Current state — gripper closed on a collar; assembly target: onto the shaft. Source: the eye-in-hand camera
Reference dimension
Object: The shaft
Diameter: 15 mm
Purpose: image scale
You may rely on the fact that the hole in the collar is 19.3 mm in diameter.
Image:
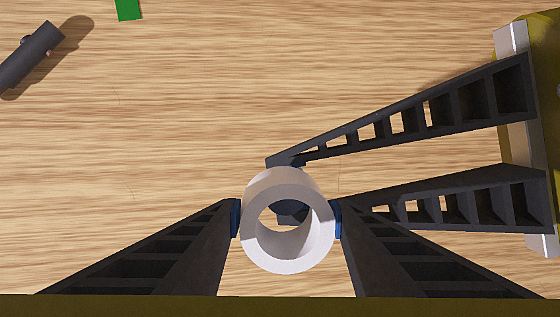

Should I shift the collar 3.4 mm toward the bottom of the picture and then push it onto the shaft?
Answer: Not yet. That move goes the wrong way. Swing the collar's rear end 5° to the left and 8° toward the top of the picture, pivoting on its leading end. Shift the collar 3.4 mm toward the top of the picture. Then slide it straight on.

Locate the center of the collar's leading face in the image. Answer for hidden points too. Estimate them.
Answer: [282, 205]

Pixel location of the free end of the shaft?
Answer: [285, 194]

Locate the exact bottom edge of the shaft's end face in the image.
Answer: [285, 215]

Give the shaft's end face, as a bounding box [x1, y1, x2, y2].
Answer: [264, 173, 306, 215]

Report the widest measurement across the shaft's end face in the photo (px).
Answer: 42

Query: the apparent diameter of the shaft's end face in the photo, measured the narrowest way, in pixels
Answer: 42

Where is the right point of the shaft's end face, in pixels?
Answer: [306, 194]

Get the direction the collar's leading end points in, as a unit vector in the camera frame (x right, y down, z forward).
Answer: [-0.07, -0.22, 0.97]

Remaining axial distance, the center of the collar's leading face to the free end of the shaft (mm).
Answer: Unclear from nearly end-on: roughly 0 to 6 mm. A look from the side would settle it.

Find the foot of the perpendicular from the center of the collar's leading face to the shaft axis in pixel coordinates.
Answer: [285, 196]

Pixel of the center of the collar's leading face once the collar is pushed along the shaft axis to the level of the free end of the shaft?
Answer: [282, 204]

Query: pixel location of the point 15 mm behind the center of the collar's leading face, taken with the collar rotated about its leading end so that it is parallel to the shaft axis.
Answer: [282, 215]

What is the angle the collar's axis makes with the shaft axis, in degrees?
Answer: 9
